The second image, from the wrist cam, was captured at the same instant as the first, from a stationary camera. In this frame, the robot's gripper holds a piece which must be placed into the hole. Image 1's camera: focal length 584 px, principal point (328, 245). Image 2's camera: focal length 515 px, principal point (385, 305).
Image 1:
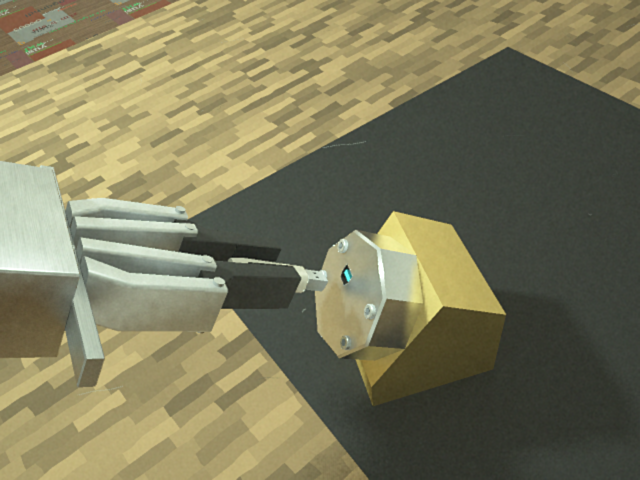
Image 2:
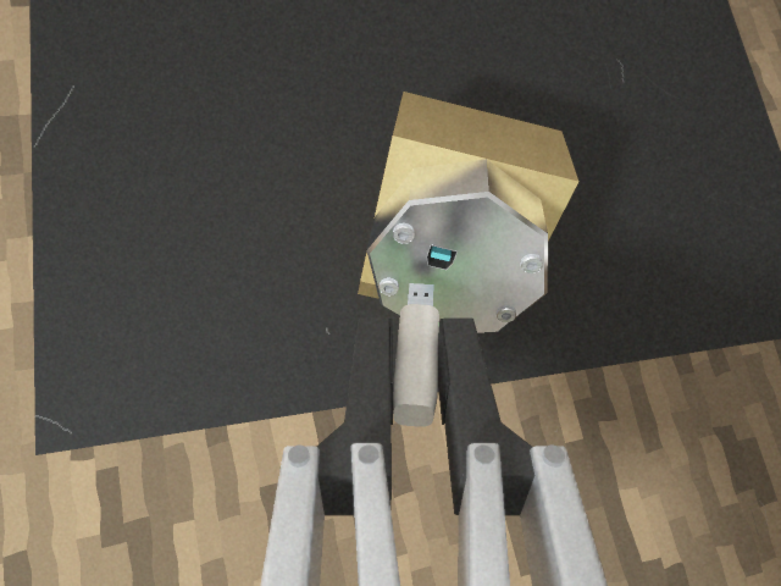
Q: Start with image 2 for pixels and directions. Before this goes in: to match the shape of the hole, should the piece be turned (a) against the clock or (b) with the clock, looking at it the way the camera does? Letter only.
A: b
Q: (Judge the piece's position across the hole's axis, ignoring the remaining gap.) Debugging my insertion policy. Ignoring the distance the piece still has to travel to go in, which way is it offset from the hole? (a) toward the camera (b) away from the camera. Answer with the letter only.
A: b
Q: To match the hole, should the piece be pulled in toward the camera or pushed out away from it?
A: Pulled in
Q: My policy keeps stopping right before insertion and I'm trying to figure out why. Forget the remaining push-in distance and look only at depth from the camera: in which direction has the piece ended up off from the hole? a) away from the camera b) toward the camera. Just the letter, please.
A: a
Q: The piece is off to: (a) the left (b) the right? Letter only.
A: a
